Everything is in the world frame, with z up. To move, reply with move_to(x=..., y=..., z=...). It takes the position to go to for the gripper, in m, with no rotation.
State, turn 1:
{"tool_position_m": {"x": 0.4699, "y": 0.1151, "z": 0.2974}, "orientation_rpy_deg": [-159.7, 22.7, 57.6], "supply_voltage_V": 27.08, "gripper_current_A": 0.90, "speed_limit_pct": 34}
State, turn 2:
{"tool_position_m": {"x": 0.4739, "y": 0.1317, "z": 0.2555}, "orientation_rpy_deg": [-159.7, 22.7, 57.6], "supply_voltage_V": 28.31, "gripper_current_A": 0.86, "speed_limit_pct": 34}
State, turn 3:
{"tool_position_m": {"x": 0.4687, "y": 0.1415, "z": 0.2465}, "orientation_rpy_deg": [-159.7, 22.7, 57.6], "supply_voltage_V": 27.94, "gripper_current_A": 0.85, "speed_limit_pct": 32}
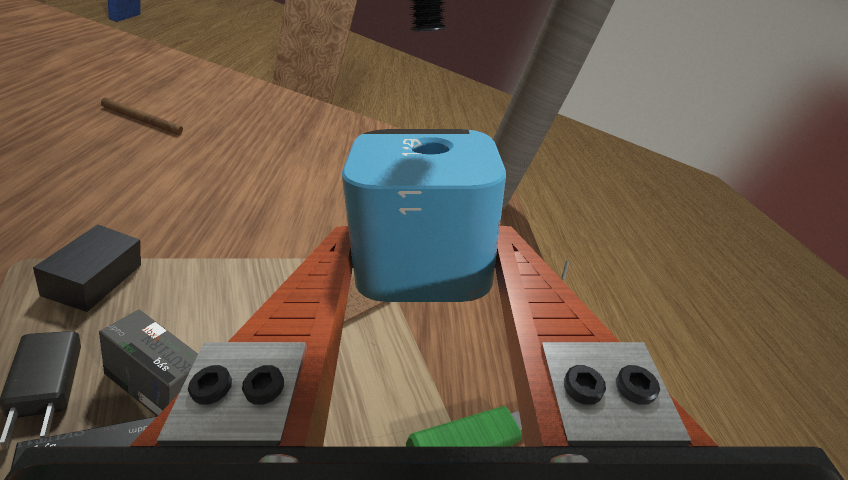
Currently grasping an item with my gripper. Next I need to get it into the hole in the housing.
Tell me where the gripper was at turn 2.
{"x": 0.4739, "y": 0.1317, "z": 0.2555}
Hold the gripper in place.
move_to(x=0.4687, y=0.1415, z=0.2465)
